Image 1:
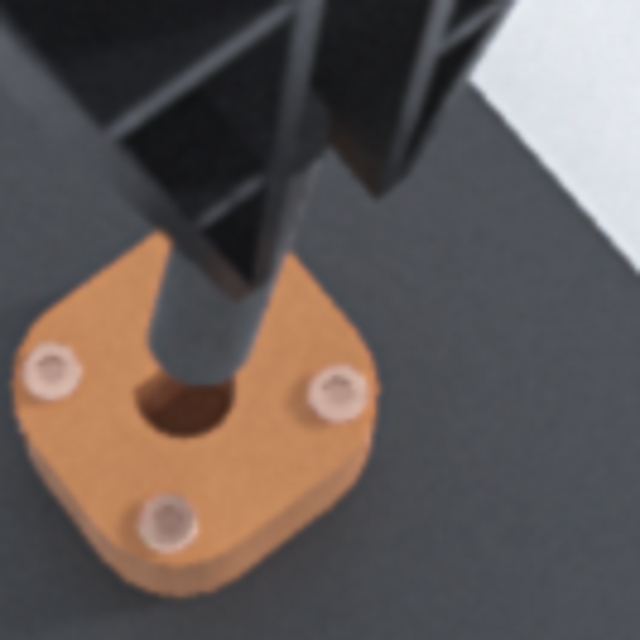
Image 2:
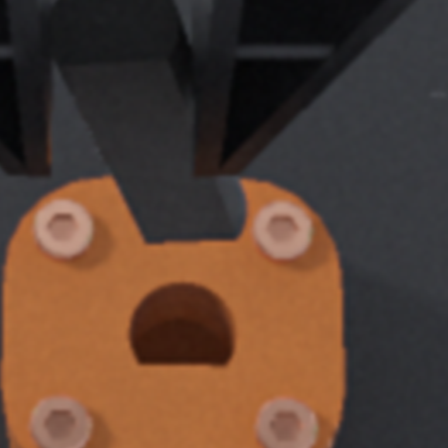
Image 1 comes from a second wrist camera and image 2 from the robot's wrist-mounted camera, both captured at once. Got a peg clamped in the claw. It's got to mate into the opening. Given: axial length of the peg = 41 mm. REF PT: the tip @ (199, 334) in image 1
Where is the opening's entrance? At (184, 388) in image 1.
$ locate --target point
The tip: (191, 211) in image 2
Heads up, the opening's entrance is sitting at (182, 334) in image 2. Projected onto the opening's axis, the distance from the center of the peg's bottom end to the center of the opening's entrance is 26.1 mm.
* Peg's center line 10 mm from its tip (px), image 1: (214, 288)
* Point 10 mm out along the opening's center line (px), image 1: (182, 358)
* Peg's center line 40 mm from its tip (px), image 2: (114, 31)
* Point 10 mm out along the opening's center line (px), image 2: (185, 303)
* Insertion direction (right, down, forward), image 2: [0.02, 0.40, 0.92]
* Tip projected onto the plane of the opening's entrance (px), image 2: (184, 299)
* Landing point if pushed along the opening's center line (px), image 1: (204, 415)
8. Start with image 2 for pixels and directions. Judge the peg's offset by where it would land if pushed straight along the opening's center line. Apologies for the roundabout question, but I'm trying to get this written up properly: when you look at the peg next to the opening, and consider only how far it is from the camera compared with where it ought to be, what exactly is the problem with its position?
It's too far from the camera
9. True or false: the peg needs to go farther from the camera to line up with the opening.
False
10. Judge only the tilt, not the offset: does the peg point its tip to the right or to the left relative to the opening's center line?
Right
